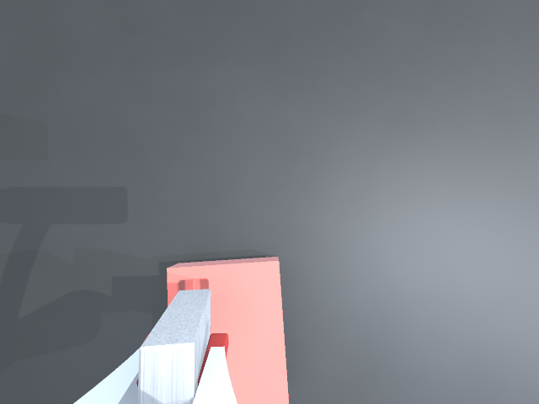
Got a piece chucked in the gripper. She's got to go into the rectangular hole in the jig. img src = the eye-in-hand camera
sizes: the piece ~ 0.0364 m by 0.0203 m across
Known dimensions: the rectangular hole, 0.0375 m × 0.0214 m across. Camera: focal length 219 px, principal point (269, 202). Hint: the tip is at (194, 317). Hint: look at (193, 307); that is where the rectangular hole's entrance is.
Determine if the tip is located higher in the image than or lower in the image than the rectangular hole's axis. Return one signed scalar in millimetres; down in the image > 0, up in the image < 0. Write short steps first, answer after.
Tip at (194, 317), rectangular hole at (193, 307)
Gap along the axis ≈ 12.1 mm
Pushed straight in, it lands at (200, 309)
Its miss has a component of 2.8 px down in the image
Scale that way ≈ 1.47 px/mm
Offset = 2.8 / 1.47 = 1.9 mm
Final answer: 1.9

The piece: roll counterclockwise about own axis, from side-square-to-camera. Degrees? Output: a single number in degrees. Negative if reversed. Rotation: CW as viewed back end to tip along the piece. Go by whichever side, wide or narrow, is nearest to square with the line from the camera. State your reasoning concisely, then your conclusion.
Across its tip, its midline runs from (180, 318) to (209, 316)
Square to the camera, that would run from (180, 313) to (208, 321)
So it's rolled about 20° counterclockwise
Final answer: 20

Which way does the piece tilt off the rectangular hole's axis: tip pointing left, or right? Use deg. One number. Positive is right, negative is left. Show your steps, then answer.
Tip at (194, 317)
50 mm back along its center line: (173, 374)
If it were straight, that would be at (153, 367)
The difference has a component of 19.3 px right
At about 2.33 px/mm, that's 19.3 / 2.33 = 8.3 mm
Its back end leans asin(8.3 / 50) = 10° that way, so its tip points left
Final answer: -10

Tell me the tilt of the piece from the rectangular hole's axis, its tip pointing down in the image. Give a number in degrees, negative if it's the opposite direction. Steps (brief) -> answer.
Tip at (194, 317)
50 mm back along its center line: (173, 374)
If it were straight, that would be at (153, 367)
The difference has a component of 7.4 px down in the image
At about 2.5 px/mm, that's 7.4 / 2.5 = 3.0 mm
Its back end leans asin(3.0 / 50) = 3° that way, so its tip points up in the image
Final answer: -3

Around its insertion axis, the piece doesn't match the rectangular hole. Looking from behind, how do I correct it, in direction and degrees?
Counter-clockwise by 4°

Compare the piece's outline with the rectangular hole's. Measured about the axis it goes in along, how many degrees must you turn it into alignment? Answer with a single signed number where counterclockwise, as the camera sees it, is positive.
+4 degrees
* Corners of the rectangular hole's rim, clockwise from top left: (177, 280), (207, 278), (209, 333), (179, 335)
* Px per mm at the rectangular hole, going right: 1.4
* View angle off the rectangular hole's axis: 27°
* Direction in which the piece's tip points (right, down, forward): [-0.16, 0.03, 0.99]
